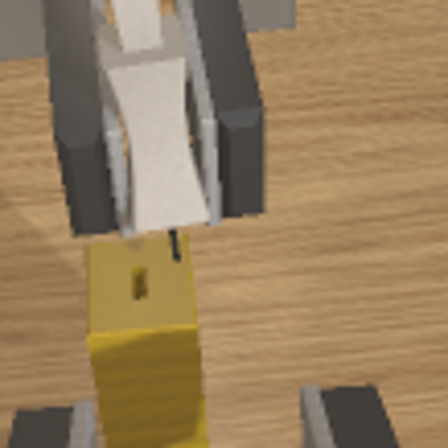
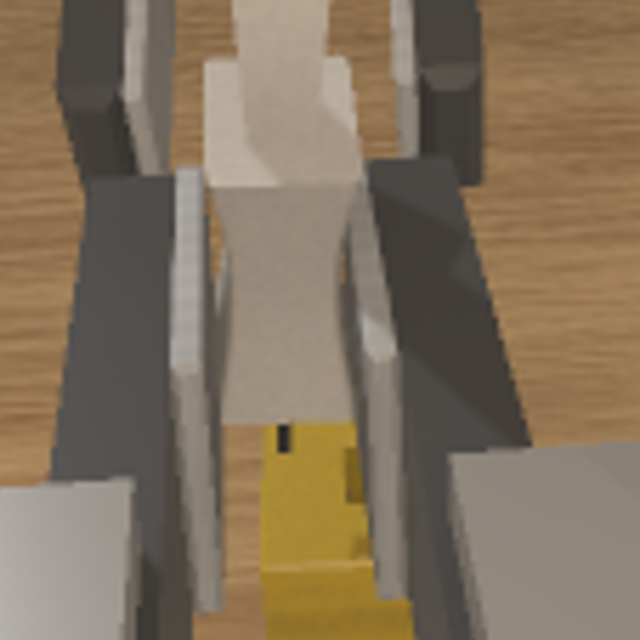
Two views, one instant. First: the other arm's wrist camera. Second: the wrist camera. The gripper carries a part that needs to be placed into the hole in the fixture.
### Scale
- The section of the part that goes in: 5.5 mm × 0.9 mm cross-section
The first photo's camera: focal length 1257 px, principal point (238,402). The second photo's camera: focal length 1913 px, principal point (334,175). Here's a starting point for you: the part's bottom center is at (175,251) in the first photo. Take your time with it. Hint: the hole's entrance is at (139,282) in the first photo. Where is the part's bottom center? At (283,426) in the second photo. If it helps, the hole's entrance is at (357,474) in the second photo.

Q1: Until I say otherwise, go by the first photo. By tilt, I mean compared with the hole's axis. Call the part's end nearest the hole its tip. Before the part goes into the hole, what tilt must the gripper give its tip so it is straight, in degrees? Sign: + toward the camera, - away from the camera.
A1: -8°
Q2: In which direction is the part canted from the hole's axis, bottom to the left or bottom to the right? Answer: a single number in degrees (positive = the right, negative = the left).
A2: 3
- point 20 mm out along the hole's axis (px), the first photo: (122,151)
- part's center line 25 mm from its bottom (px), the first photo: (145,64)
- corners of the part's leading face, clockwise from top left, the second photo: (275,399), (287,398), (291,455), (278,455)
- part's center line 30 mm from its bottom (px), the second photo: (279,89)
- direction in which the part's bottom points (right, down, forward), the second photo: [-0.01, 0.77, 0.63]
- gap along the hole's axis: 5 mm
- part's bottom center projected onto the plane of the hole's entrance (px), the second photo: (287,476)
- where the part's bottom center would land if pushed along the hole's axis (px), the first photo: (178,279)
